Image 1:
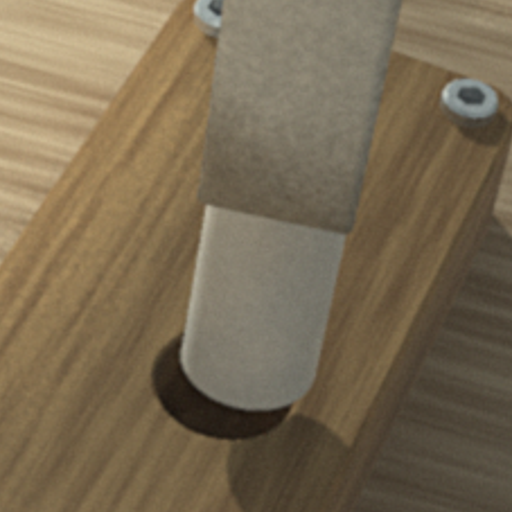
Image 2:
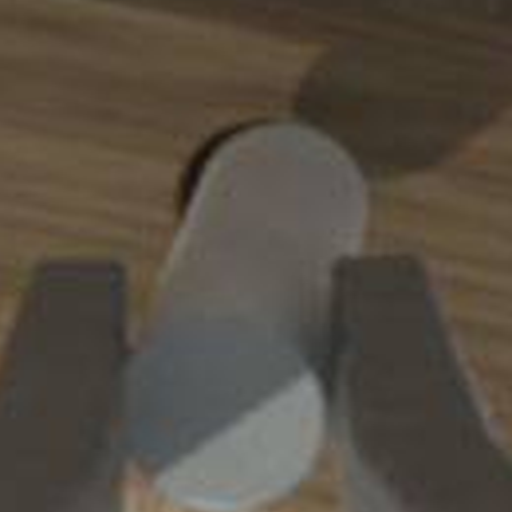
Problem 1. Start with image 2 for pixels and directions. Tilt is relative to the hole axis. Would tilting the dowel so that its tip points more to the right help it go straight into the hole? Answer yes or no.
no

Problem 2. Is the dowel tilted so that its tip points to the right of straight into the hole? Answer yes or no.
yes

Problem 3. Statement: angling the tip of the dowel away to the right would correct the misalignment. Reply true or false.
false

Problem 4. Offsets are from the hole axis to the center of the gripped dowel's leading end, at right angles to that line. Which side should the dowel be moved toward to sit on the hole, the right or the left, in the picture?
left

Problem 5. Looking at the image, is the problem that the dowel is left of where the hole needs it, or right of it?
It's right of it.

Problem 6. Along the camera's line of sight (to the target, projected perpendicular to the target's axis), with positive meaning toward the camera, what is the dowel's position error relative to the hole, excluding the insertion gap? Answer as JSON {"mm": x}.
{"mm": 1.9}
